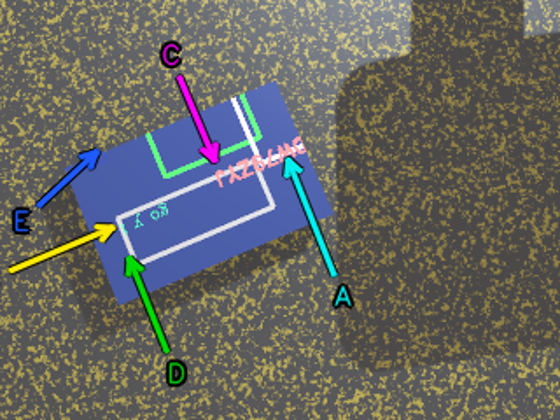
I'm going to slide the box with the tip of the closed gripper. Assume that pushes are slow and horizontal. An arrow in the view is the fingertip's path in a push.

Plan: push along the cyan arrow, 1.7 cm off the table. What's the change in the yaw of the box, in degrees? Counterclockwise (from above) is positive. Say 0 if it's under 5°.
29
